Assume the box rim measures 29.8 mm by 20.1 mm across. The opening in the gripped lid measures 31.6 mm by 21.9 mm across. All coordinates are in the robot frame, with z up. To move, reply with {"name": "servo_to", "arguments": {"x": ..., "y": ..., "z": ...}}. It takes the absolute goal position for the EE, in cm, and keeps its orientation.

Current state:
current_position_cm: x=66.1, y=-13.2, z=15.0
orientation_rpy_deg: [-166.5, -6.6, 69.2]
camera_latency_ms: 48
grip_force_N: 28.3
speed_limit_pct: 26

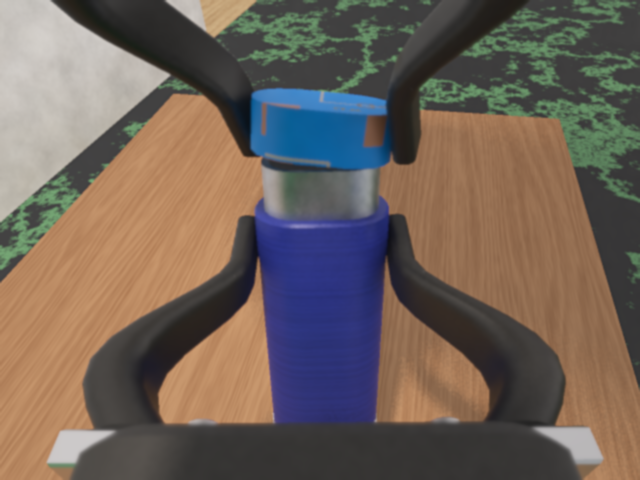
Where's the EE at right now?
x=66.1, y=-13.2, z=15.0
